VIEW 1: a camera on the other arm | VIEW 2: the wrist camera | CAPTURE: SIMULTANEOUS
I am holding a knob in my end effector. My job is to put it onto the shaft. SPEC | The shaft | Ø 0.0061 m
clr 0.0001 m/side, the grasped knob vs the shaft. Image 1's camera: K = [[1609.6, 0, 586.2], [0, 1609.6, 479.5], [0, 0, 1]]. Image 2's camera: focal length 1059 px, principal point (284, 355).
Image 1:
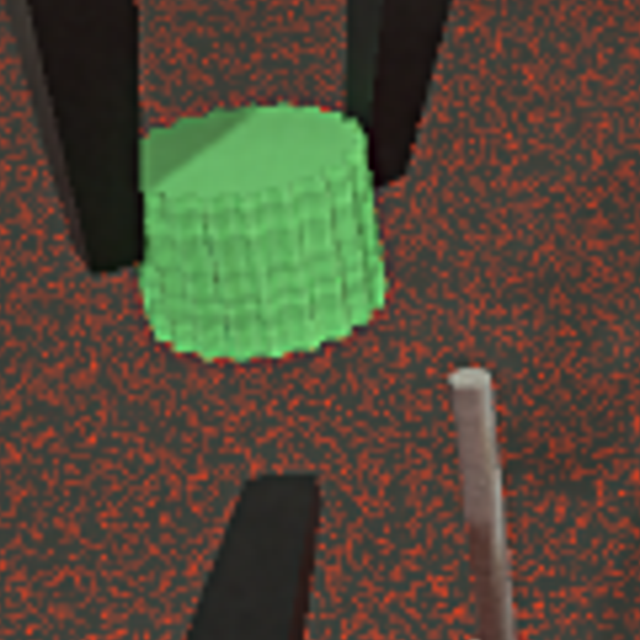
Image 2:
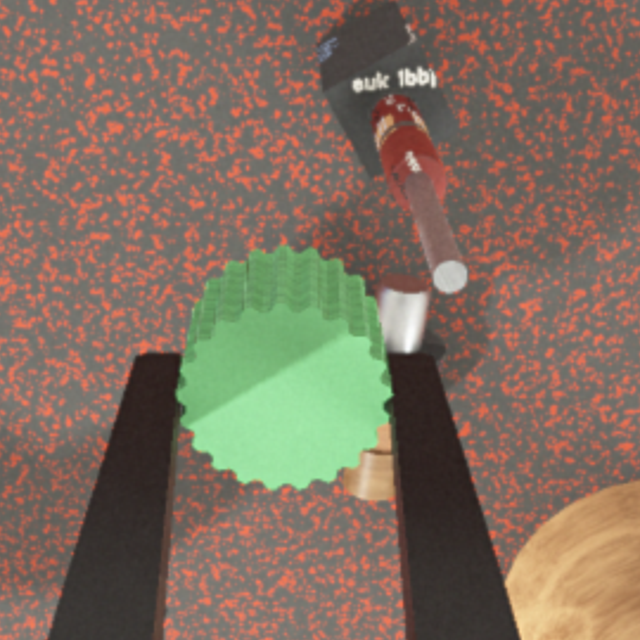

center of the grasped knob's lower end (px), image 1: (269, 303)
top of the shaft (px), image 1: (470, 377)
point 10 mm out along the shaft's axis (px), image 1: (463, 316)
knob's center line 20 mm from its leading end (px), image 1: (241, 157)
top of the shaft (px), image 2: (450, 276)
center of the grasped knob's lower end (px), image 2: (286, 334)
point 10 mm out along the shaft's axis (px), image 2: (458, 300)
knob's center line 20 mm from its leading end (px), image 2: (284, 396)
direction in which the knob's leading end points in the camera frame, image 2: [0.02, -0.46, 0.89]
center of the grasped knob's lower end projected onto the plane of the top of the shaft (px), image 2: (286, 278)
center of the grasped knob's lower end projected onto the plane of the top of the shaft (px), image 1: (294, 449)

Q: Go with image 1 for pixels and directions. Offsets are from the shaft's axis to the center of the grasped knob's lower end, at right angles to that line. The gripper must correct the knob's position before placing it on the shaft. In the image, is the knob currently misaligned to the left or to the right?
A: To the left

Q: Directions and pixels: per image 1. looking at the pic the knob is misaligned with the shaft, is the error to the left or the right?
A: to the left
